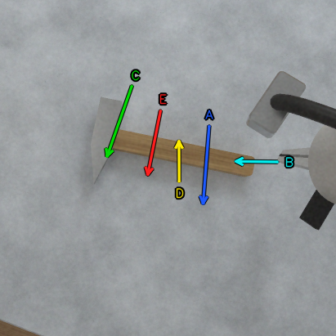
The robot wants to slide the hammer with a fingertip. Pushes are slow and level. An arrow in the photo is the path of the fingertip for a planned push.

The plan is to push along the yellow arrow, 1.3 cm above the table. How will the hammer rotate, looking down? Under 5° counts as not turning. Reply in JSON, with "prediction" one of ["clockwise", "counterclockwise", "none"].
{"prediction": "counterclockwise"}
